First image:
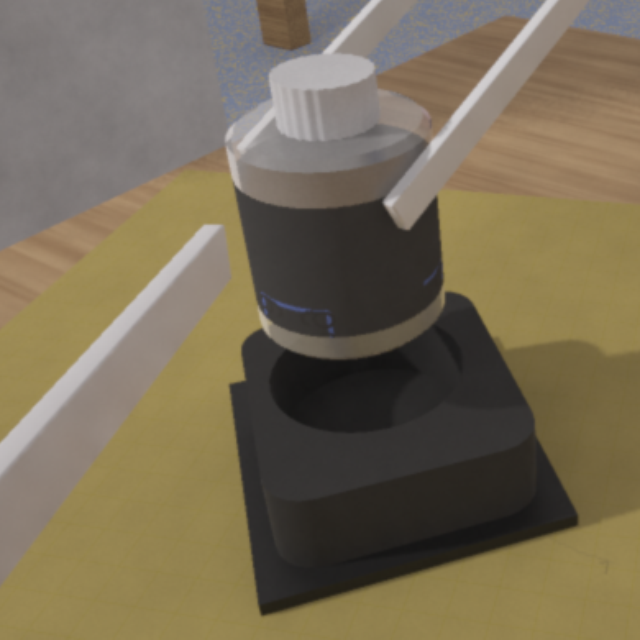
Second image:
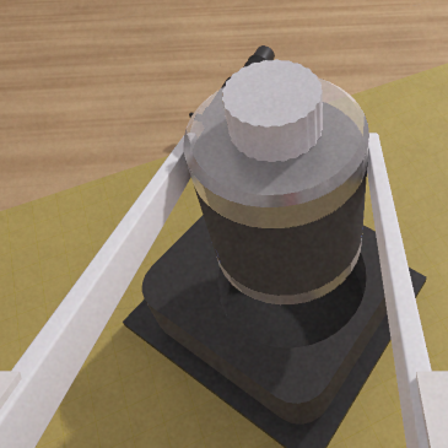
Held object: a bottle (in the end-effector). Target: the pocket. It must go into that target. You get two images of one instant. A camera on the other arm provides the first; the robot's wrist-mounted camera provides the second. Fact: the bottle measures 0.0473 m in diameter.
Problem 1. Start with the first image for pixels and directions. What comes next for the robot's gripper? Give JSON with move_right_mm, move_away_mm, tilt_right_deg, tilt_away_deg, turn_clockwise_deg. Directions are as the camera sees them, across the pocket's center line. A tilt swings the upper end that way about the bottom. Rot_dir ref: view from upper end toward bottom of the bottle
{"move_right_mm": 1.3, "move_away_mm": 0.9, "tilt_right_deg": 0, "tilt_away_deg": 0, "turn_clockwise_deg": 0}
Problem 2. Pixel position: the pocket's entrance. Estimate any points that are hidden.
(367, 368)
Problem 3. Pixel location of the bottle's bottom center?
(354, 309)
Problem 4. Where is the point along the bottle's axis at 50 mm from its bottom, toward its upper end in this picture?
(330, 132)
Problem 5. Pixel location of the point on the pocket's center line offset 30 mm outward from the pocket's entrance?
(355, 275)
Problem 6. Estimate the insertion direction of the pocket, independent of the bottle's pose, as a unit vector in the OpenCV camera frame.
[0.01, 0.86, 0.52]
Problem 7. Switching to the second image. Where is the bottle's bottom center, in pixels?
(289, 239)
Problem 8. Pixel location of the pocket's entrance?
(292, 274)
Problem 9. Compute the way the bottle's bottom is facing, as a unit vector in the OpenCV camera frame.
[0.00, 0.66, 0.75]
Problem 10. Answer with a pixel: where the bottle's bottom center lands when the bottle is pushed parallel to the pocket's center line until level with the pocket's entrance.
(292, 270)
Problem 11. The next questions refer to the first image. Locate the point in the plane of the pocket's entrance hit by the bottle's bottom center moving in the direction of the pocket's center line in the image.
(363, 371)
